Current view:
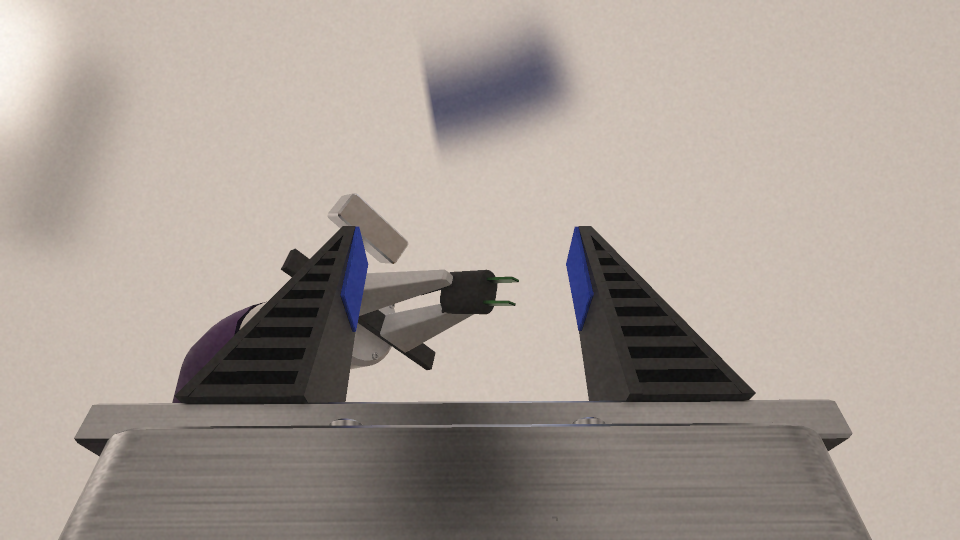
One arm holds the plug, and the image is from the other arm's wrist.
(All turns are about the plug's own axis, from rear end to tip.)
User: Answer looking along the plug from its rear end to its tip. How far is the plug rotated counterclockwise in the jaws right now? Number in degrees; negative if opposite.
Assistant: -18
